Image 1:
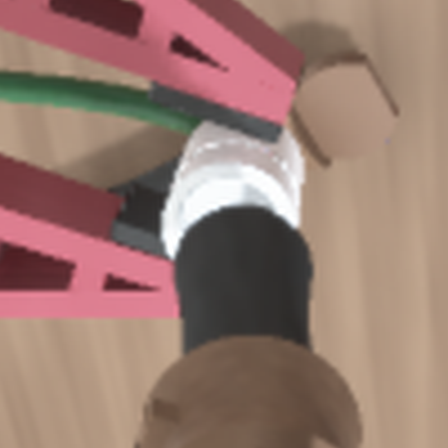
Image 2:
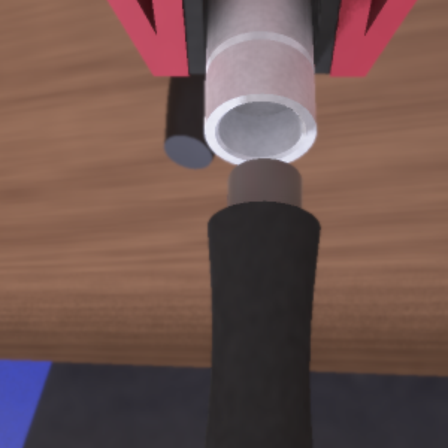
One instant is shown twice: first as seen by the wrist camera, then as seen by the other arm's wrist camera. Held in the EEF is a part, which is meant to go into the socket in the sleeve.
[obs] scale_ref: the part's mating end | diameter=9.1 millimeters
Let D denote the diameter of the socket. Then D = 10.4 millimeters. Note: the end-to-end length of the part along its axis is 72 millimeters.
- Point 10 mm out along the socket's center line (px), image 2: [261, 203]
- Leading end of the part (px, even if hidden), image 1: [241, 245]

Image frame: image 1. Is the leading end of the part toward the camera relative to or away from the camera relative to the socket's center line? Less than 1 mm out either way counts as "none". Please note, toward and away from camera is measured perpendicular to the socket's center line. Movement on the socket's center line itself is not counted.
none

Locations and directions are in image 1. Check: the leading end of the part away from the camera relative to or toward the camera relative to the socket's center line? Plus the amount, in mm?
Toward, 0.4 mm

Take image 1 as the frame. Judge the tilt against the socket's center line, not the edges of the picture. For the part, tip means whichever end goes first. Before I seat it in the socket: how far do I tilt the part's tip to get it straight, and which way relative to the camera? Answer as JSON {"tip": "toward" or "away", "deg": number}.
{"tip": "away", "deg": 2}

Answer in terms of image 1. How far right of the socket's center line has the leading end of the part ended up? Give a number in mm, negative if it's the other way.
1.5

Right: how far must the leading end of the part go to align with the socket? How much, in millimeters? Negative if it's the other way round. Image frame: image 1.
-1.5
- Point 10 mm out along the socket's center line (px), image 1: [222, 260]
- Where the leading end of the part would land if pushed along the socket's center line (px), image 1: [244, 228]
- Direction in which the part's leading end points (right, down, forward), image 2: [0.03, -0.97, 0.24]
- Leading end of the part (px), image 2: [265, 177]
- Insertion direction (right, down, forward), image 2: [0.00, -0.94, 0.33]

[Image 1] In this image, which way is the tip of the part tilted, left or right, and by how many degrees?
Left, 5 degrees

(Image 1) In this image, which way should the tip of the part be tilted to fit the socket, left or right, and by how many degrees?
Right, 5 degrees
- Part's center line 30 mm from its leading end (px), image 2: [259, 416]
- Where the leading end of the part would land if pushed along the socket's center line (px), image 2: [264, 141]
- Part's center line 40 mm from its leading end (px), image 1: [251, 430]
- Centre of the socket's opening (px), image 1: [229, 229]
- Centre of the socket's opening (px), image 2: [260, 133]

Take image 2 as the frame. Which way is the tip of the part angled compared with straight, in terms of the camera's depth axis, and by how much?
Toward the camera, 5°

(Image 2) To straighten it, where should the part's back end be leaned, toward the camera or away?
It should be leaned toward the camera.

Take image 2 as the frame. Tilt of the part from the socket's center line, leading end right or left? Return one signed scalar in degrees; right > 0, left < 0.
2
